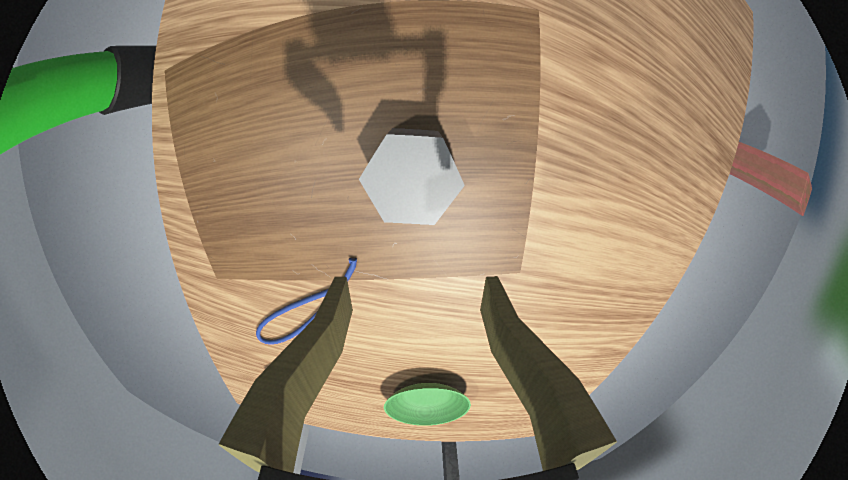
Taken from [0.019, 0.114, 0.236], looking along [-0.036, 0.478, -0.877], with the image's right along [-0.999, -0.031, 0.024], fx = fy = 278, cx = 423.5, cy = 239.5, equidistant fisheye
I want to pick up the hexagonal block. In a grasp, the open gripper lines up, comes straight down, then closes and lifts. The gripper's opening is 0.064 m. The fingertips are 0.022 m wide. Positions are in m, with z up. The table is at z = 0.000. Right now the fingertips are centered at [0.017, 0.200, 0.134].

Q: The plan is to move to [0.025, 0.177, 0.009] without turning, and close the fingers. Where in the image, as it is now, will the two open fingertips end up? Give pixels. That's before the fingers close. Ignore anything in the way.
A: [369, 176] and [445, 176]

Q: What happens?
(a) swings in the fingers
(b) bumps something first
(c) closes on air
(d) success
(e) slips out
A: b

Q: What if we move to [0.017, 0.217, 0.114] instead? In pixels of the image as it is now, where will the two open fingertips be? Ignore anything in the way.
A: [360, 294] and [471, 294]

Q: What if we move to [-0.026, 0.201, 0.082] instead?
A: [433, 245] and [528, 244]

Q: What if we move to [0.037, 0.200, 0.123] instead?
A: [318, 279] and [440, 281]

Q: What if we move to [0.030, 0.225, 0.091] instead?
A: [347, 281] and [444, 282]
